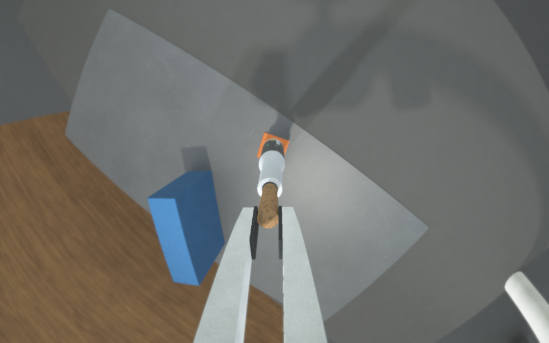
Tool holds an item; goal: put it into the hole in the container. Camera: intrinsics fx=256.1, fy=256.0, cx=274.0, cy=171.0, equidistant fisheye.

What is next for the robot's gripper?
It's lined up and straight, so guide it straight in.
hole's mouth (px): [269, 189]
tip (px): [269, 190]
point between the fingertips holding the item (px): [268, 215]
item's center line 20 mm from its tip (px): [268, 203]
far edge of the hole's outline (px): [269, 196]
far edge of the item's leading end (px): [269, 196]
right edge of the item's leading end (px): [277, 190]
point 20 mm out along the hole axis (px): [268, 202]
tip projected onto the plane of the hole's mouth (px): [270, 189]
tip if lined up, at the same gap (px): [269, 190]
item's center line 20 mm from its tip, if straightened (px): [268, 203]
